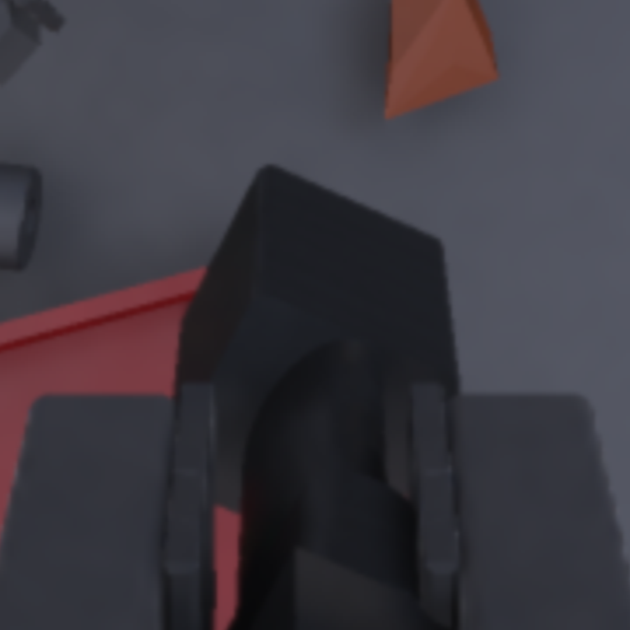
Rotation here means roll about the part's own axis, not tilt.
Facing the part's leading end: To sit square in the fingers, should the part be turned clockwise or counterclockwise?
Clockwise
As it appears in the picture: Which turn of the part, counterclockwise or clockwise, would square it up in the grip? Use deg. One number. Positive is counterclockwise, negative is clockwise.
25.7
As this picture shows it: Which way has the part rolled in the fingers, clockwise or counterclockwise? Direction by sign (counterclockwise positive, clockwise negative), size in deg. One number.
-25.7
